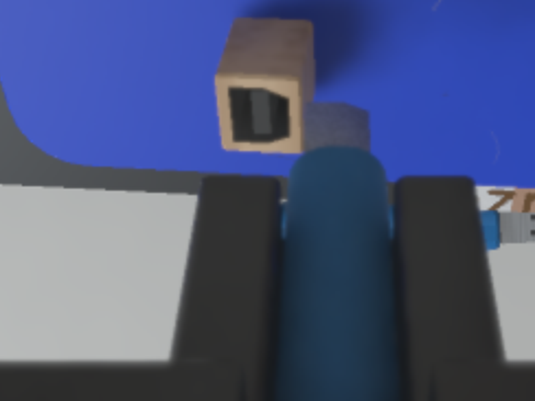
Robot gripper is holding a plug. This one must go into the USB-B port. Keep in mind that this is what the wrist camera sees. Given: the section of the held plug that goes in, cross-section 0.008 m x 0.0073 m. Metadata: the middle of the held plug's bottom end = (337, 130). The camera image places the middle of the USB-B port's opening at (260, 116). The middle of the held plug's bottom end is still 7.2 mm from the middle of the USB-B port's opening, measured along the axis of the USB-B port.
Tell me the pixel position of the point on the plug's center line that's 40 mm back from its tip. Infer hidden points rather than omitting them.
(337, 386)
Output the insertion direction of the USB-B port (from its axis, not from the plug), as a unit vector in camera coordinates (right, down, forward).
[0.08, -0.72, 0.69]
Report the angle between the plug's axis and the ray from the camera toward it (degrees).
33°
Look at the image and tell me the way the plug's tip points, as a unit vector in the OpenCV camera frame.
[0.00, -0.70, 0.71]
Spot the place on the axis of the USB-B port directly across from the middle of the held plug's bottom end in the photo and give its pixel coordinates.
(251, 150)
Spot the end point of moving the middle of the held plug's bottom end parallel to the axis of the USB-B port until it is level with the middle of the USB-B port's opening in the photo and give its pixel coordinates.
(342, 96)
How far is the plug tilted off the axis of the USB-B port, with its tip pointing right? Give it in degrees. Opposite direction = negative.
-4
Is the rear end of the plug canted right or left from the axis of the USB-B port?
Right
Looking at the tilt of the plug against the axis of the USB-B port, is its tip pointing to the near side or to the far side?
Far side
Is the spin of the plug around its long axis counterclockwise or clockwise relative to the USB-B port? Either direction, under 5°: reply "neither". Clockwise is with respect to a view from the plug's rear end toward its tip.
neither
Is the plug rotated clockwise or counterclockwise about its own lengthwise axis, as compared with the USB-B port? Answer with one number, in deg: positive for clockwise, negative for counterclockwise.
0
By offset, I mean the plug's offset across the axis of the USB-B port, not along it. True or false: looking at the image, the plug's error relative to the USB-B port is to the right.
True
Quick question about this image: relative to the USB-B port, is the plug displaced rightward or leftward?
It's displaced rightward.
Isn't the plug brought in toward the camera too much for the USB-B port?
Yes
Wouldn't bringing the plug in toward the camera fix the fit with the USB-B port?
No
